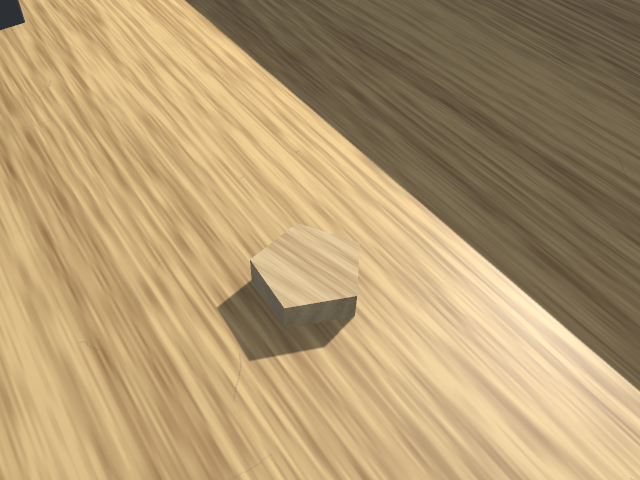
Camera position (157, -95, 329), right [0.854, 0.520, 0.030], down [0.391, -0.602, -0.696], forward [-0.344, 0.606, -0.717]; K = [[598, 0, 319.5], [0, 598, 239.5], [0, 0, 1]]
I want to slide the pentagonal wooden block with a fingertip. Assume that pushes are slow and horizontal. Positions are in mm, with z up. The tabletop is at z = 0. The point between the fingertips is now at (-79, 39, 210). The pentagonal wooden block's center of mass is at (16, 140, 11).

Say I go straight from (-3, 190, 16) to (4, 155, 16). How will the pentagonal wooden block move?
It slides, and turns counterclockwise by about 10° (seen from above).
